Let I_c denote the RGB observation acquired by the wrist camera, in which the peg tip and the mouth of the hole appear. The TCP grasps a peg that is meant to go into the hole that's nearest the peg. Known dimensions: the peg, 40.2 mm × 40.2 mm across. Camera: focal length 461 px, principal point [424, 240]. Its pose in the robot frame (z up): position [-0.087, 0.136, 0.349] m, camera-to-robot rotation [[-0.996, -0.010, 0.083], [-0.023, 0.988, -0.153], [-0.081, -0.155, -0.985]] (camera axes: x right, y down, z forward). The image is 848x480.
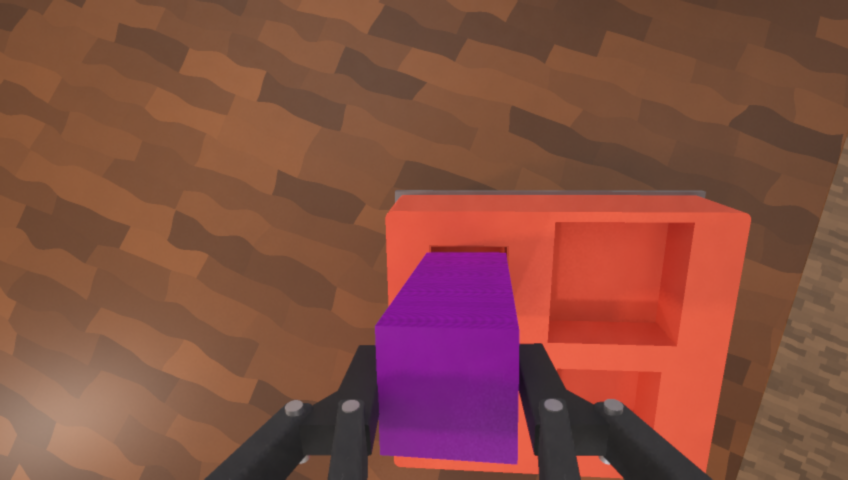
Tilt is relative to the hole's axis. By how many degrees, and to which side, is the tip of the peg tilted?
3° to the right
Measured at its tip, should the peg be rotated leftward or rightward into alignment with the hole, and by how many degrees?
Leftward, 3°
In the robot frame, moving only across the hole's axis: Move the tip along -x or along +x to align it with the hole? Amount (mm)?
-x, 1 mm
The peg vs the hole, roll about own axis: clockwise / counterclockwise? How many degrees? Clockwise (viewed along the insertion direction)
counterclockwise, 1 degree
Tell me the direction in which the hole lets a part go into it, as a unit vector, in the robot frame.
[0.00, -0.41, -0.91]
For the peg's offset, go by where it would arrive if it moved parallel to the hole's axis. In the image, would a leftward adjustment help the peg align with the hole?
No
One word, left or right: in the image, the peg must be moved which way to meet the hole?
right
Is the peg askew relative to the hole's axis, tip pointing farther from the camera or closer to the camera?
farther
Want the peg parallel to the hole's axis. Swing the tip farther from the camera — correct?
no
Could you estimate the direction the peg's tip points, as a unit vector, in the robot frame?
[-0.06, -0.32, -0.95]
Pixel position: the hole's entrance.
[468, 283]
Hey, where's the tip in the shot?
[466, 290]
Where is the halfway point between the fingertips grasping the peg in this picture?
[449, 357]
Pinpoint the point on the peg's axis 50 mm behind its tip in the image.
[459, 323]
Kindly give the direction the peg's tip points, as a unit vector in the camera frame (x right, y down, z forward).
[0.14, -0.16, 0.98]
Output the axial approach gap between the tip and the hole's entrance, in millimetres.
12 mm
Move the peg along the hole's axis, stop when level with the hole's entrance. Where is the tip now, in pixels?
[466, 282]
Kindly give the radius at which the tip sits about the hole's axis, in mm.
1 mm
